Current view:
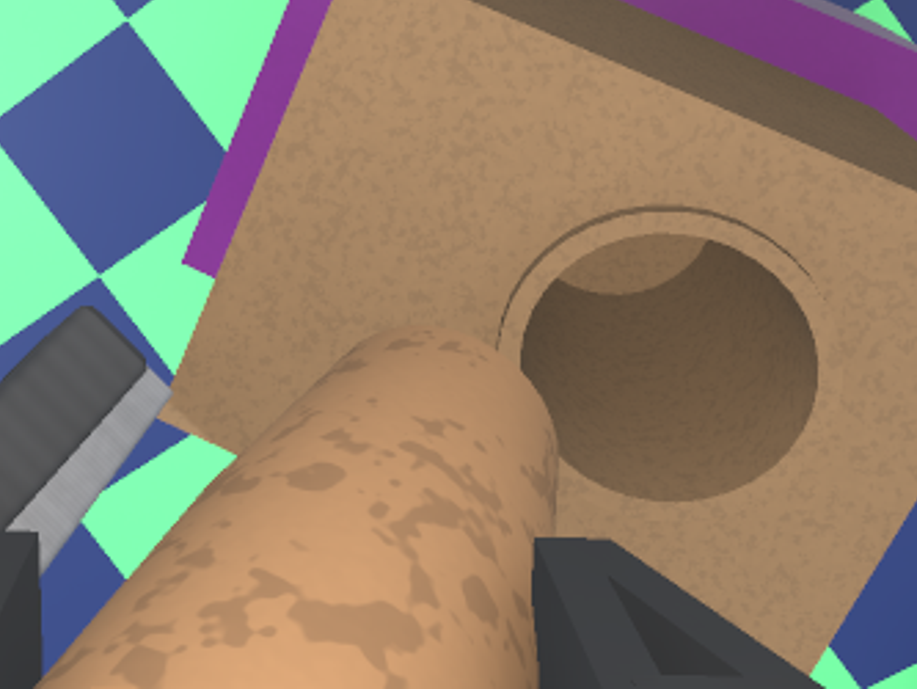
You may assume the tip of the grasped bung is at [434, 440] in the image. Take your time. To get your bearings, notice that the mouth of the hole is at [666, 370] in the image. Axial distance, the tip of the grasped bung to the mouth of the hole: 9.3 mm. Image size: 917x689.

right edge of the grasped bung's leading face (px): [557, 446]
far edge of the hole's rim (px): [678, 502]
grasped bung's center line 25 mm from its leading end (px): [320, 685]
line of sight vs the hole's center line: 27 degrees
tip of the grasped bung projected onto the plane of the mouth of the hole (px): [440, 378]
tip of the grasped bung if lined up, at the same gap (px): [686, 433]
